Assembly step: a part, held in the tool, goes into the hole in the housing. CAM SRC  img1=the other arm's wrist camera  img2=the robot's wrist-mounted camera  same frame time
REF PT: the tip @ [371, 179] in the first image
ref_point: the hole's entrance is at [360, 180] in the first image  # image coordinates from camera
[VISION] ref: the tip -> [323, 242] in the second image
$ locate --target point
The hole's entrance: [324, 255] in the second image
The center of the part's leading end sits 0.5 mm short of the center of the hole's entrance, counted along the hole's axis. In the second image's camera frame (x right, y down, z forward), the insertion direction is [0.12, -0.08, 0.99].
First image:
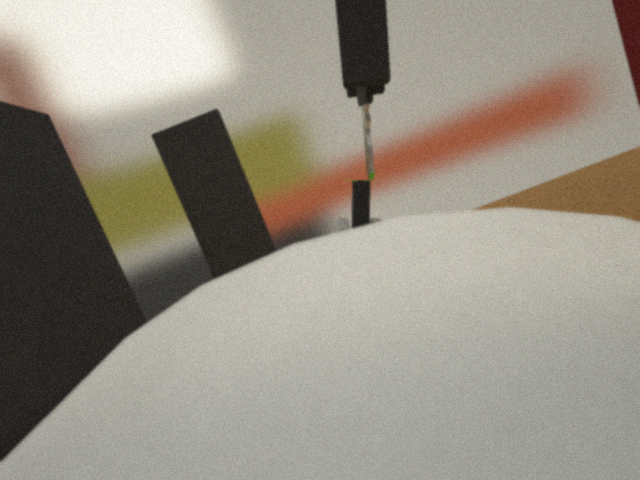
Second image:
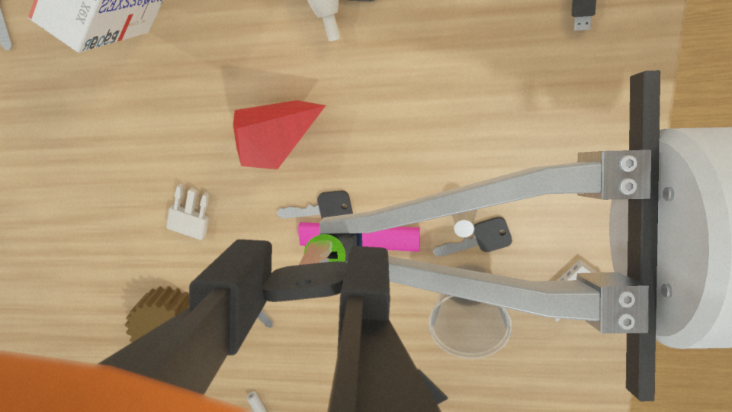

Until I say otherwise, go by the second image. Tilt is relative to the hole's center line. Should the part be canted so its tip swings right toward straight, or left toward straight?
Right

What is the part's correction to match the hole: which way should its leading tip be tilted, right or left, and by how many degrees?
Right, 5 degrees

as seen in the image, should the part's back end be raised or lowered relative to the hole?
it should be raised.

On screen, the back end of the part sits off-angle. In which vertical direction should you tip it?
Up

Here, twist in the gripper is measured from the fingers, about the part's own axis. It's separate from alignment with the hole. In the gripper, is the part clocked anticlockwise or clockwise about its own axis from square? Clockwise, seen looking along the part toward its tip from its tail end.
anticlockwise

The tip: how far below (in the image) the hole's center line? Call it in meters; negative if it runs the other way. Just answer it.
-0.0043

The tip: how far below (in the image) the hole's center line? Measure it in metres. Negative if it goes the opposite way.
-0.0043

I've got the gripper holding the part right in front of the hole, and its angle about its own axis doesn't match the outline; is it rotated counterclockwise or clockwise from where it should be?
It's rotated 5° counterclockwise from where it should be.

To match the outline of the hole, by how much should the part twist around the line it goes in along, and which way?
Clockwise, 5°.

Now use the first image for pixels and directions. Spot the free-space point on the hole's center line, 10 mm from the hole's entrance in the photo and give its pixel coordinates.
[361, 155]

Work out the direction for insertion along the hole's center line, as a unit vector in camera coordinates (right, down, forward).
[0.00, 0.98, 0.18]

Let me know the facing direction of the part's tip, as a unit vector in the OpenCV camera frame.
[0.11, 0.96, 0.27]

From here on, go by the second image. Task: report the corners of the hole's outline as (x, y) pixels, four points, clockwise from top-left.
[311, 251], [337, 251], [337, 259], [311, 259]

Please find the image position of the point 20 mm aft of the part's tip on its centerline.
[316, 259]

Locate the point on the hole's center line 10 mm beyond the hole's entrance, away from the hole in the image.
[318, 260]

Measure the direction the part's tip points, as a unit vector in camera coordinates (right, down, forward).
[0.03, -0.18, 0.98]

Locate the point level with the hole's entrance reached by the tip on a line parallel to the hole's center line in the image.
[323, 242]

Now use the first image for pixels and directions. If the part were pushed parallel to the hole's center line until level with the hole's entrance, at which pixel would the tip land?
[371, 180]

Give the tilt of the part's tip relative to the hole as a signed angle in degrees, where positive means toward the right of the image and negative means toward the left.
+6°

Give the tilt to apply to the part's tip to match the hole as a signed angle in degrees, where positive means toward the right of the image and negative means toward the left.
-6°
